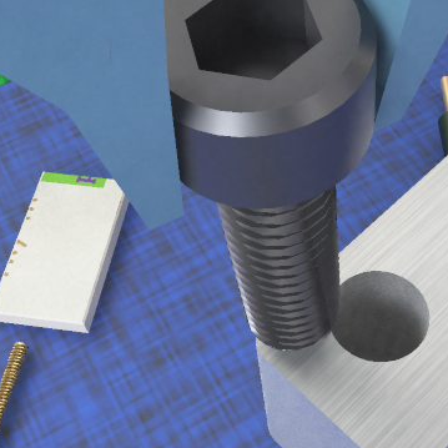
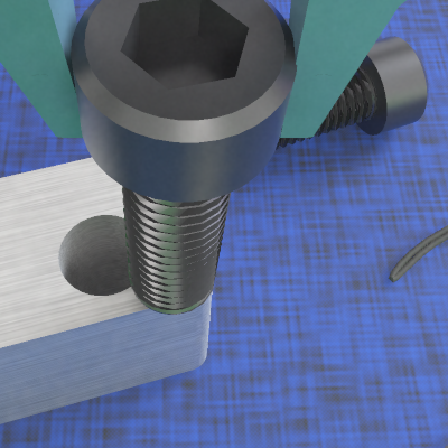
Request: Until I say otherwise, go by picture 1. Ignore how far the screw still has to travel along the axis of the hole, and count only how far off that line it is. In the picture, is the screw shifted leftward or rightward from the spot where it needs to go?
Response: It's shifted leftward.
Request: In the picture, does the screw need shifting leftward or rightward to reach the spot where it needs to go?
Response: It needs shifting rightward.
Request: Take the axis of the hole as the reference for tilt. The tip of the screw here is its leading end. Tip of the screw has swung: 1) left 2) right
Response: 2
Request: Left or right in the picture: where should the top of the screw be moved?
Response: Right
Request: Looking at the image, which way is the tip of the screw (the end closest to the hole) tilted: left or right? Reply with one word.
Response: right
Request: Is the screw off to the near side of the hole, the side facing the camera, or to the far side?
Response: near
